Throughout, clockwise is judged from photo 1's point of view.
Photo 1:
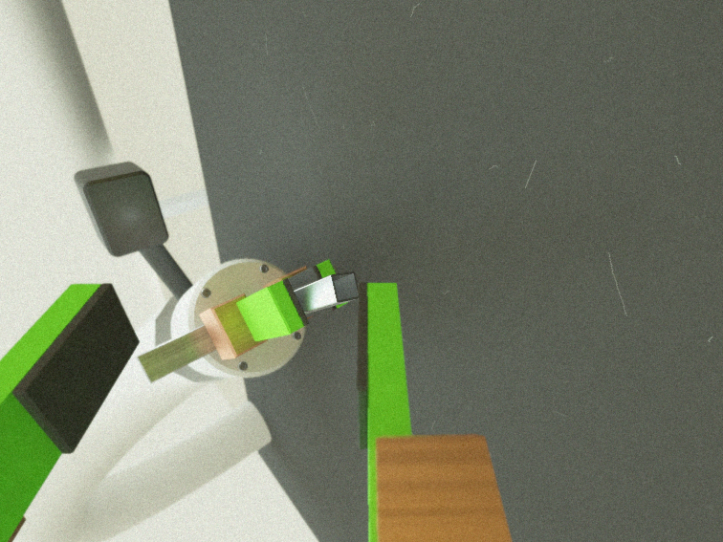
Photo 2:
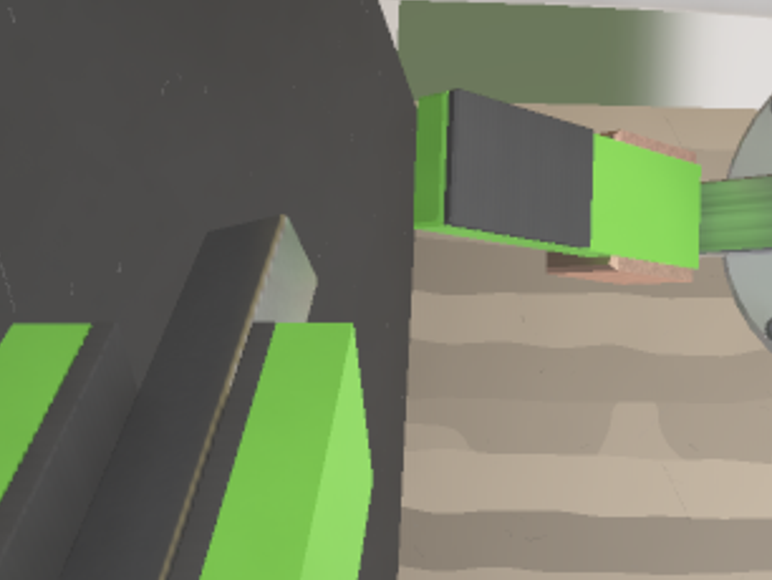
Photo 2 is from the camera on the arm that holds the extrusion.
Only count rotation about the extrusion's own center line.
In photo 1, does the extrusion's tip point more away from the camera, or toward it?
Toward

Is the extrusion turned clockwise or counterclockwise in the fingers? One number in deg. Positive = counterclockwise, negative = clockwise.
-15

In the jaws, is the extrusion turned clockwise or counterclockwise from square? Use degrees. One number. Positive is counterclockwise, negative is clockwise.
-15
